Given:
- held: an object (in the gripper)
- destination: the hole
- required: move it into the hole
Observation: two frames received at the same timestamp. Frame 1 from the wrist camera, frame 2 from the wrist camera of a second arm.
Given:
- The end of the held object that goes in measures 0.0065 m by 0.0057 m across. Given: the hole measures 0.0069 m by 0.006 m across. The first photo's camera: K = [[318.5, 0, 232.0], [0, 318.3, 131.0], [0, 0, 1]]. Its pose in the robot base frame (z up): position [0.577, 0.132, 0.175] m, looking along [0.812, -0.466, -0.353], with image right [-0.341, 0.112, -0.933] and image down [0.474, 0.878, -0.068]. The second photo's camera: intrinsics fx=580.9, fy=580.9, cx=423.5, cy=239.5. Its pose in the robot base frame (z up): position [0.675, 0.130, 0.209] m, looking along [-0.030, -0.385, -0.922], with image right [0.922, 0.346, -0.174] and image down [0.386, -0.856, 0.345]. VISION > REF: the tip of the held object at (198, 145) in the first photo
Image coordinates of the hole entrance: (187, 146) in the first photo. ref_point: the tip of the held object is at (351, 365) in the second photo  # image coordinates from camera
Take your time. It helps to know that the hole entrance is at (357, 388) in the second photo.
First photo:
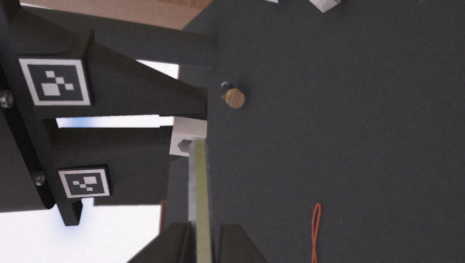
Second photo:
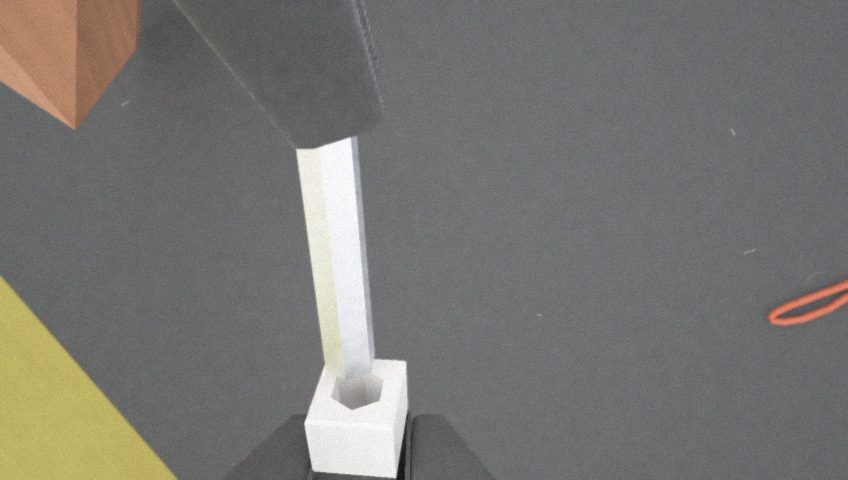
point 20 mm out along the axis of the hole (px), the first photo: (182, 193)
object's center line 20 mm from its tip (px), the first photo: (200, 191)
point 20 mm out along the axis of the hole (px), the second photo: (343, 250)
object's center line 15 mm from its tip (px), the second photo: (340, 263)
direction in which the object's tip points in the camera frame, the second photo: [0.03, 0.88, 0.47]
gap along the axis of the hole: 0.3 mm
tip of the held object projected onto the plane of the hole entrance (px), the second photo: (351, 367)
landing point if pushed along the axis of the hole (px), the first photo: (198, 144)
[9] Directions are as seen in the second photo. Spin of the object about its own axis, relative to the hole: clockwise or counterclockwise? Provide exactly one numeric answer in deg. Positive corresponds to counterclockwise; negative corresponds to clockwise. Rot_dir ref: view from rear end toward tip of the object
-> 1
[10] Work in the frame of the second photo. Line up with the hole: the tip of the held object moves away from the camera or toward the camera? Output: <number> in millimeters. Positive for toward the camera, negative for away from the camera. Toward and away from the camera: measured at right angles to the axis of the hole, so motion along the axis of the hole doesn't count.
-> 3.8
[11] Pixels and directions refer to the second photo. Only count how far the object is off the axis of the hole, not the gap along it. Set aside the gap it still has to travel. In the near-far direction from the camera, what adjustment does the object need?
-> Move it nearer the camera.
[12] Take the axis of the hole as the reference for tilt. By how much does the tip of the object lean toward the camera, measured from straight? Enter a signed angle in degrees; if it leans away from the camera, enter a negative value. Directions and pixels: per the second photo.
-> 4°
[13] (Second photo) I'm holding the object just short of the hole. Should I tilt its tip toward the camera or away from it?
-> Away from the camera.
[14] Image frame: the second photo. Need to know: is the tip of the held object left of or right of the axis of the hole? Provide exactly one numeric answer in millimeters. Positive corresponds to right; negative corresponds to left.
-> -0.5
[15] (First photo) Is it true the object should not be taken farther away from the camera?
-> No
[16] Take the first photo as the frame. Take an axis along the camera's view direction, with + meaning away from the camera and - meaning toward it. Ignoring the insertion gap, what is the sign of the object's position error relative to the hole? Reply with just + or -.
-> -
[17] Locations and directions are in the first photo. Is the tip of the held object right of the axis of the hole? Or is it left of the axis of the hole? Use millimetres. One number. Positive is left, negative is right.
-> -3.6
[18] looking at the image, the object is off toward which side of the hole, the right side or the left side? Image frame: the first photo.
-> the right side
